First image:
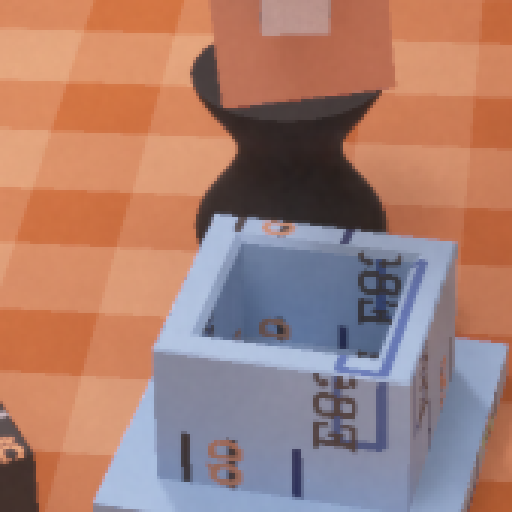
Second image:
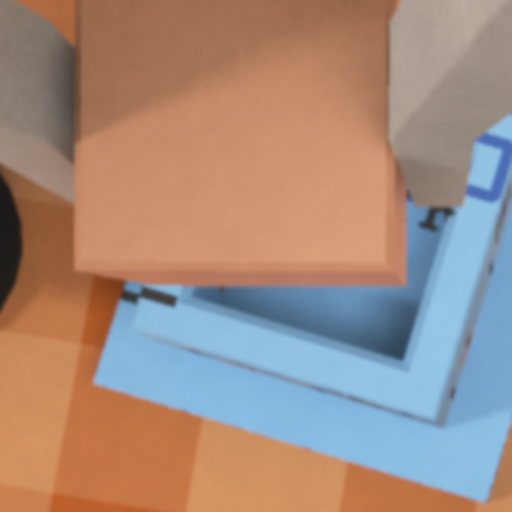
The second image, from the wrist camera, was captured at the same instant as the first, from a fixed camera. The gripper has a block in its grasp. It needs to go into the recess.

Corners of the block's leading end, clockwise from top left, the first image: (218, 24), (374, 5), (390, 89), (227, 108)
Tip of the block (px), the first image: (302, 56)

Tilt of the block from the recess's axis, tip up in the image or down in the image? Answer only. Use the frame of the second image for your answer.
Up
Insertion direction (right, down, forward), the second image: [-0.01, 0.08, 1.00]
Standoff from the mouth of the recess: 41.9 mm
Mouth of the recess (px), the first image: (307, 293)
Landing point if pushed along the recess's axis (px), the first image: (304, 293)
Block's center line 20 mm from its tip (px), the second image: (258, 136)
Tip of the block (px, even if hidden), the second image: (281, 160)
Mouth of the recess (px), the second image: (329, 222)

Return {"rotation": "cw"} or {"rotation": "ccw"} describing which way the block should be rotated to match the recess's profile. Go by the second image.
{"rotation": "cw"}
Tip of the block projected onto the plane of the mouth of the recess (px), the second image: (328, 225)
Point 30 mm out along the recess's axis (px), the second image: (297, 177)
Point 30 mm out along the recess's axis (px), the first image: (306, 126)
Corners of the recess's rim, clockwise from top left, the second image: (256, 85), (468, 149), (402, 360), (189, 295)

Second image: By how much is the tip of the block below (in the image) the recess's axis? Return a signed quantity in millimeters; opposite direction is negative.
0.5

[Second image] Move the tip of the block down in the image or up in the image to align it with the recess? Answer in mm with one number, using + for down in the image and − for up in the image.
-0.5

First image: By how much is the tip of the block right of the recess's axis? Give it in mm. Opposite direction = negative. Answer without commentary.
-0.5

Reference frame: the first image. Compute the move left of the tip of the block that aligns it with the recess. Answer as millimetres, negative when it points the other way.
-0.5
